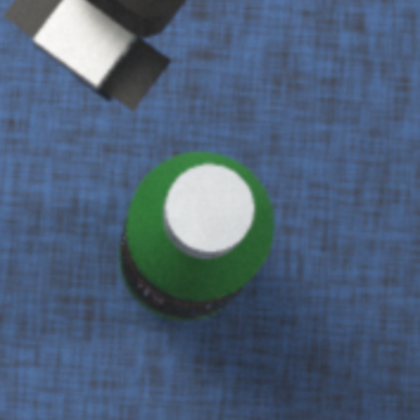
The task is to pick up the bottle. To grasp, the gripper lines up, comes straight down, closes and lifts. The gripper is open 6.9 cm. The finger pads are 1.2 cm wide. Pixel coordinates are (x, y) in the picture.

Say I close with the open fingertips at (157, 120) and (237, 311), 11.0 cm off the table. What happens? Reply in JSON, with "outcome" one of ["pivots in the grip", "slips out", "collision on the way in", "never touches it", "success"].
{"outcome": "success"}
